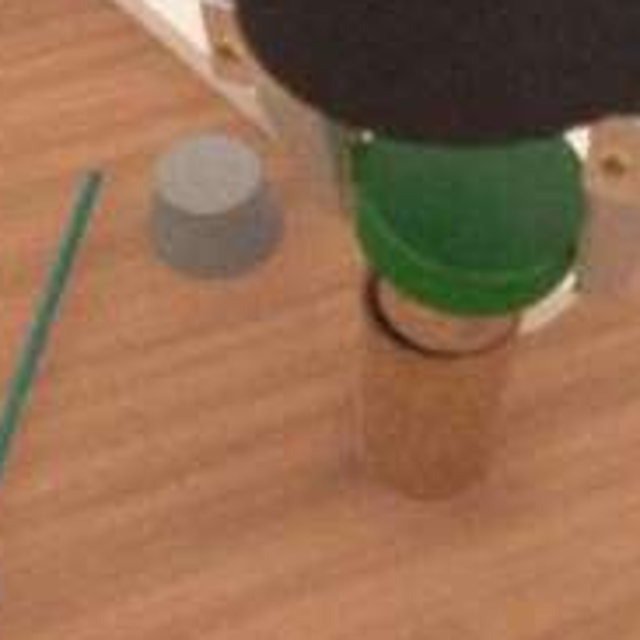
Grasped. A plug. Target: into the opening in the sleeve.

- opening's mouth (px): (441, 293)
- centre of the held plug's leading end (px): (448, 293)
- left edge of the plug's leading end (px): (379, 282)
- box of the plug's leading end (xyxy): [379, 237, 516, 352]
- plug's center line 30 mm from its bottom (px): (475, 192)
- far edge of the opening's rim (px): (448, 234)
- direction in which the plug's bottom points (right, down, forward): [-0.12, 0.49, 0.86]
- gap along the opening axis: 3.3 mm
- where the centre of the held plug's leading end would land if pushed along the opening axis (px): (447, 303)
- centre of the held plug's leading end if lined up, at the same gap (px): (442, 283)
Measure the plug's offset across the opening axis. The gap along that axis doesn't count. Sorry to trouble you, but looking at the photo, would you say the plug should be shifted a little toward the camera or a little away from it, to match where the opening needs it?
away
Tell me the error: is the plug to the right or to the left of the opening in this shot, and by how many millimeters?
To the right, 1.3 millimeters
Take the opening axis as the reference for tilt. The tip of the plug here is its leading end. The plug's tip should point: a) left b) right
b
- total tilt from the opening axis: 5.3°
